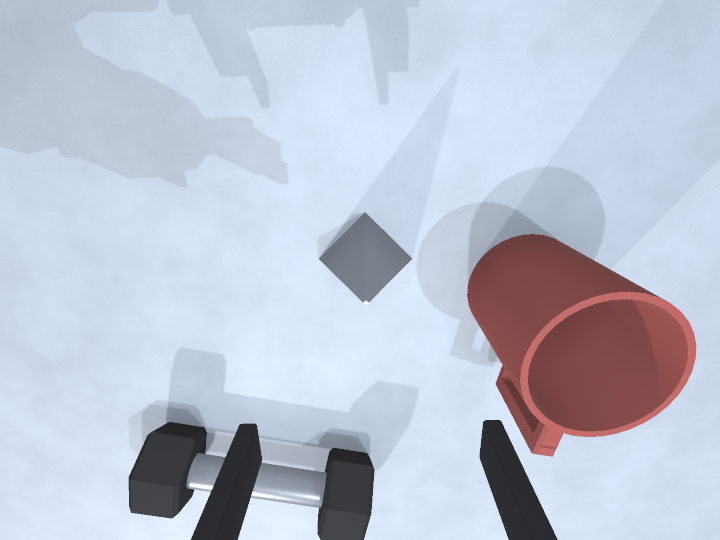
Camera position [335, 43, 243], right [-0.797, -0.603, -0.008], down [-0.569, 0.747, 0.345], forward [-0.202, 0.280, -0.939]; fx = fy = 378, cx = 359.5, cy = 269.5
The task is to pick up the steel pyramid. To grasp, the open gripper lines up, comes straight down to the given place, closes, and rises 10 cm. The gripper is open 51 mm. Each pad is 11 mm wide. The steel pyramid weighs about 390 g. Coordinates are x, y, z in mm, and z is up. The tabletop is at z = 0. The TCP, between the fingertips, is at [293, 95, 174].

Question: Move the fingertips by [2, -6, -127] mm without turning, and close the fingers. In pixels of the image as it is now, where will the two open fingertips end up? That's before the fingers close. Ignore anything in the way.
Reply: [323, 251] and [416, 249]

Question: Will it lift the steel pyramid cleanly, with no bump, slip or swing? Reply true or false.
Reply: false

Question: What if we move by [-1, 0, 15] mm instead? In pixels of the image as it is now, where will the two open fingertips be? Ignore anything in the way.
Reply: [245, 502] and [506, 499]

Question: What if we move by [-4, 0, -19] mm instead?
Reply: [289, 395] and [470, 392]
